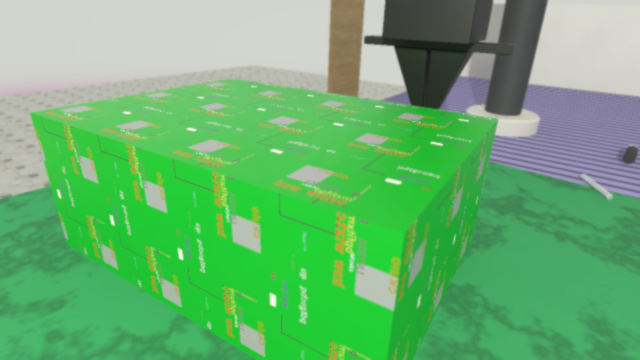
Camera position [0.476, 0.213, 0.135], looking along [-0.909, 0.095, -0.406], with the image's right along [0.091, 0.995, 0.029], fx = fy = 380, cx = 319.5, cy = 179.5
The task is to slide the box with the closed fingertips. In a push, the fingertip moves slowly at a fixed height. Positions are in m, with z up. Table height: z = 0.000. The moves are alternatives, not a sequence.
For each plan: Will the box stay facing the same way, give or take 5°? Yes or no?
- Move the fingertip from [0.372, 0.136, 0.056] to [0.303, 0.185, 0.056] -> Yes
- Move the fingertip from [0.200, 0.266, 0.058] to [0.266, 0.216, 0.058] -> Yes
